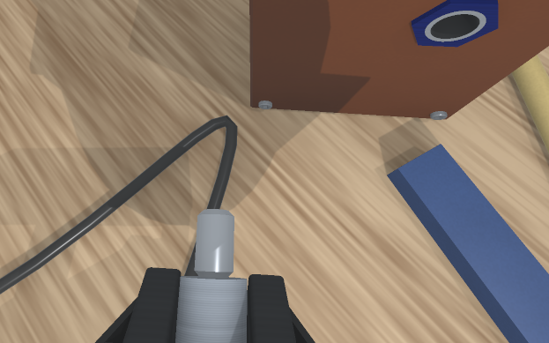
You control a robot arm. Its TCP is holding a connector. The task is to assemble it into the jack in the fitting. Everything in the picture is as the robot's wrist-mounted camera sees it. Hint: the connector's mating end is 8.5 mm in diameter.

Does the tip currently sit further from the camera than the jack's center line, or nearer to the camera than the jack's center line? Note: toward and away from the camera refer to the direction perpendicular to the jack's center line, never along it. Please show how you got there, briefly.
Tip at (216, 210), jack at (454, 27)
Gap along the axis ≈ 41.6 mm
Pushed straight in, it lands at (232, 54)
Its miss has a component of 11.9 px further from the camera
Scale that way ≈ 2.26 px/mm
Offset = 11.9 / 2.26 = 5.3 mm
Answer: Further
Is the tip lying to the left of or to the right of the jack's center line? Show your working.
Tip at (216, 210), jack at (454, 27)
Gap along the axis ≈ 41.6 mm
Pushed straight in, it lands at (232, 54)
Its miss has a component of 219.9 px to the left
Scale that way ≈ 4.27 px/mm
Offset = 219.9 / 4.27 = 51.5 mm
Answer: Left
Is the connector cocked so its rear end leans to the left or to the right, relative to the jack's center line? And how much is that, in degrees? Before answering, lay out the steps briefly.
Tip at (216, 210)
20 mm back along its center line: (212, 309)
If it were straight, that would be at (206, 308)
The difference has a component of 6.1 px to the right
At about 4.57 px/mm, that's 6.1 / 4.57 = 1.3 mm
Its rear end leans asin(1.3 / 20) = 4° that way, so its tip points to the left
Answer: Right, 4°
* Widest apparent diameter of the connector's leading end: 25 px
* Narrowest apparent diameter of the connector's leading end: 3 px
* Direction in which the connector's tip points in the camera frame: [0.04, -0.92, 0.38]
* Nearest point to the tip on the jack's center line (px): (487, 226)
